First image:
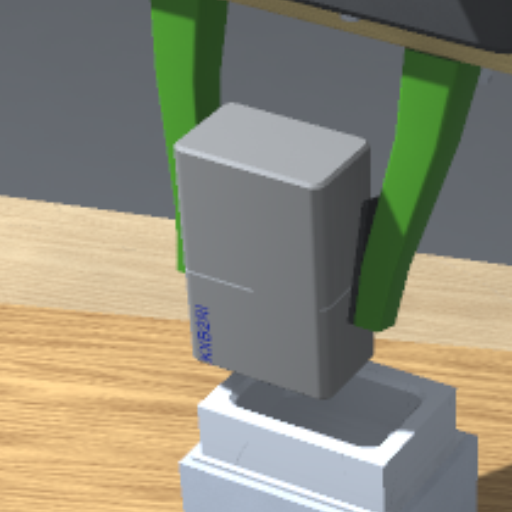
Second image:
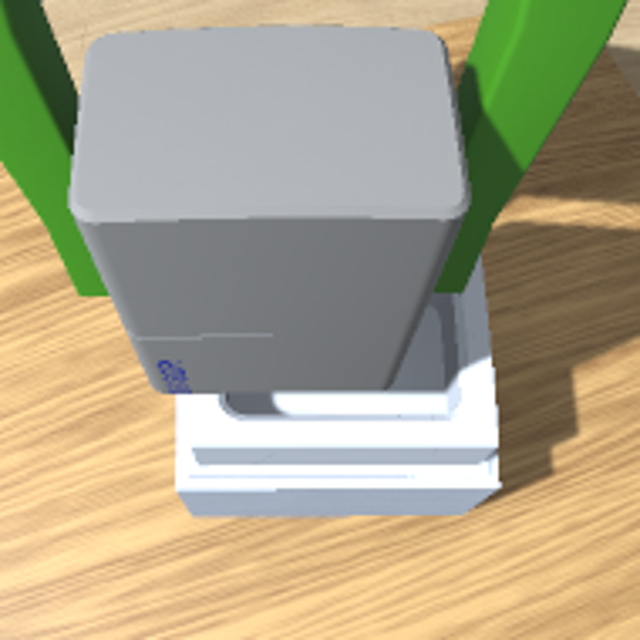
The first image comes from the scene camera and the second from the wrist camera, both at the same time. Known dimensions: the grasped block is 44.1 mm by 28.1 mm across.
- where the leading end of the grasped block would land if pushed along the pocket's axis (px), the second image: [271, 337]
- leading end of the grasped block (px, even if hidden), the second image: [271, 321]

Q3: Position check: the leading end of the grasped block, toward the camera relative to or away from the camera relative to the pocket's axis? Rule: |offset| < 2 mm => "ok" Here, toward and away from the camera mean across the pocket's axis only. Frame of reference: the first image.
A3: away

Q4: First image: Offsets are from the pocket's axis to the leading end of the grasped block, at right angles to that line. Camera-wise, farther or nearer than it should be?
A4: Farther
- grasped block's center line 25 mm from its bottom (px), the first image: [279, 276]
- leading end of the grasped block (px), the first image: [284, 356]
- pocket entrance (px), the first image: [327, 396]
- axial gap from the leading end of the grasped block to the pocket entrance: 8 mm
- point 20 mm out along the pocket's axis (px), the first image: [325, 334]
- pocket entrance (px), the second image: [343, 339]
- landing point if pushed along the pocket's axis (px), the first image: [285, 382]
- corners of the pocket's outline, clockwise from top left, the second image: [225, 271], [452, 272], [464, 413], [224, 413]
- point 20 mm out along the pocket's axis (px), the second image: [352, 296]
